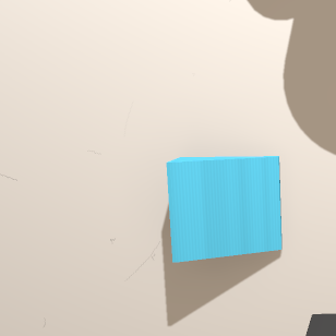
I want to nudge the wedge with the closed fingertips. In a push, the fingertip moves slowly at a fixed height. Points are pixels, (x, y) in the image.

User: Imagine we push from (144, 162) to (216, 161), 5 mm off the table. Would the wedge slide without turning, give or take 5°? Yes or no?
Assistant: No
